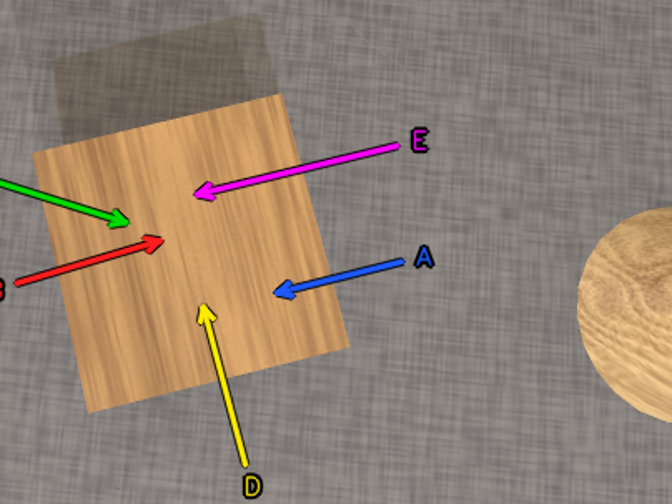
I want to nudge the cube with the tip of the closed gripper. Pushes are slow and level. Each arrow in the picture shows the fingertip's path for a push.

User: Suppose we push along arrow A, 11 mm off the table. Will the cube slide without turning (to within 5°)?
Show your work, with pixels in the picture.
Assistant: The push goes from (401, 261) to (277, 292).
In the picture, it goes mostly left.
The center of mass is at (188, 256). Projected to the push's height, it's at (189, 260).
The push's line passes below the center of mass.
Pushing left, below the center of mass, turns it clockwise.
Answer: No
